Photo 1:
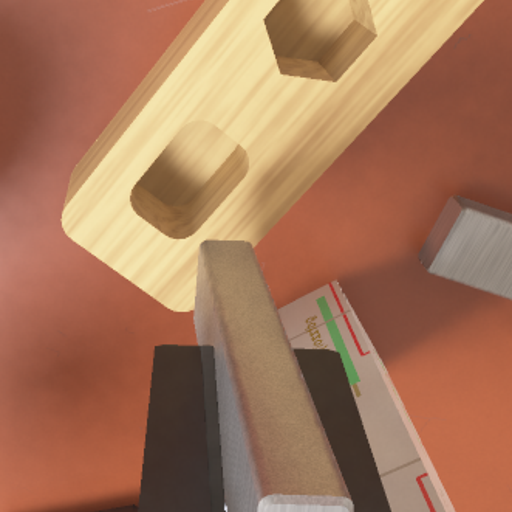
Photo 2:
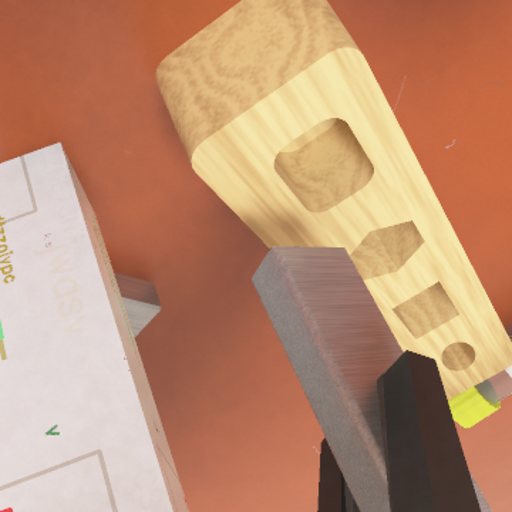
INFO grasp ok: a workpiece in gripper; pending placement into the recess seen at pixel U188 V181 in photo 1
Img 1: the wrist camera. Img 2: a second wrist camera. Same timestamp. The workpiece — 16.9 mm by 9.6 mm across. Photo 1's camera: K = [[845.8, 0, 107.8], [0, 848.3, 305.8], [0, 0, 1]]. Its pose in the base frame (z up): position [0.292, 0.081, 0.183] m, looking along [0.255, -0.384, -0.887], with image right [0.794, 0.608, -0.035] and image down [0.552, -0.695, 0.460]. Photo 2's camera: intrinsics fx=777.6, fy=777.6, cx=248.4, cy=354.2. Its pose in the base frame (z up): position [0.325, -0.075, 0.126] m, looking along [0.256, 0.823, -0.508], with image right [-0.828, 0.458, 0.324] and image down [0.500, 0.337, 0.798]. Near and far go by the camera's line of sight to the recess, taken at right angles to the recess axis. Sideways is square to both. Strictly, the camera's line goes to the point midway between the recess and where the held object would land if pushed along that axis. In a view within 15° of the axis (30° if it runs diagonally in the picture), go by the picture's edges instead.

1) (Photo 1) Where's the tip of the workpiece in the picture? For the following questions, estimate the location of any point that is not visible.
(222, 283)
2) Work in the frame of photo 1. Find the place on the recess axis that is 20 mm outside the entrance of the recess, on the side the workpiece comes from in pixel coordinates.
(194, 219)
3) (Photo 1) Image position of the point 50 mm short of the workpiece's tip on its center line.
(264, 437)
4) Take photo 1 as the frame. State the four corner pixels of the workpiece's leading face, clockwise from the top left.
(202, 241), (249, 243), (241, 322), (196, 321)
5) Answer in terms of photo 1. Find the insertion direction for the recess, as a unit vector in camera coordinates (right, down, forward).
[0.03, -0.46, 0.89]
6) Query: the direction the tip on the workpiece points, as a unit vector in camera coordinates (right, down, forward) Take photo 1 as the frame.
[0.02, -0.42, 0.91]
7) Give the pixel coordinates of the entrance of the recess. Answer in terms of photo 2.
(325, 168)
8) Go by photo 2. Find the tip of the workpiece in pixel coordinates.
(298, 262)
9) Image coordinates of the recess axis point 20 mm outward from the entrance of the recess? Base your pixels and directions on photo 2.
(366, 242)
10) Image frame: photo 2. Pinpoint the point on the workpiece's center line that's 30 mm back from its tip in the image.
(369, 401)
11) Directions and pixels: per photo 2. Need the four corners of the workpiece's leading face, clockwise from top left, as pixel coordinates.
(271, 245), (343, 247), (321, 277), (252, 277)
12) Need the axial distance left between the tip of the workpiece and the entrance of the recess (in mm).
20 mm
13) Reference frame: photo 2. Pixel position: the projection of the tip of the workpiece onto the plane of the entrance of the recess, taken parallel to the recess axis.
(260, 185)
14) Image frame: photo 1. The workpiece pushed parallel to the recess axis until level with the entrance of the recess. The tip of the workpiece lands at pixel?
(213, 239)
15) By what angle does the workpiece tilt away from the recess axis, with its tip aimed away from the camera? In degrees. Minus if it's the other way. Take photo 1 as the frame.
2.3
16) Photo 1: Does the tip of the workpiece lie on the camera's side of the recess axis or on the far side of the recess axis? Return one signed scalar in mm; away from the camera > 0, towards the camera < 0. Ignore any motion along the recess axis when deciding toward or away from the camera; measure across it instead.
13
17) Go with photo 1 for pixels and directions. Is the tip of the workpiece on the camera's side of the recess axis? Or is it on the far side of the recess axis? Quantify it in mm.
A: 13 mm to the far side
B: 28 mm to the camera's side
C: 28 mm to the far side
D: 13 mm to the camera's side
A
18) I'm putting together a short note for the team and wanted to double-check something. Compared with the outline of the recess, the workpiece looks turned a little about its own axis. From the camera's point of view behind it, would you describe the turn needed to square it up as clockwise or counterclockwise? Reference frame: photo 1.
Clockwise
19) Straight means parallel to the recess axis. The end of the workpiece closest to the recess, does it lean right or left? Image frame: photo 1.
It leans left.
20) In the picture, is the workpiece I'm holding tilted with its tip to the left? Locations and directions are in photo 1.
Yes
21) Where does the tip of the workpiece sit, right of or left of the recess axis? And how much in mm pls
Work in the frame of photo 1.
Right, 3 mm
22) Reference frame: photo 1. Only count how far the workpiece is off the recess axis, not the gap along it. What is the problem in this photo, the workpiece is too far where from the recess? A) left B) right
B
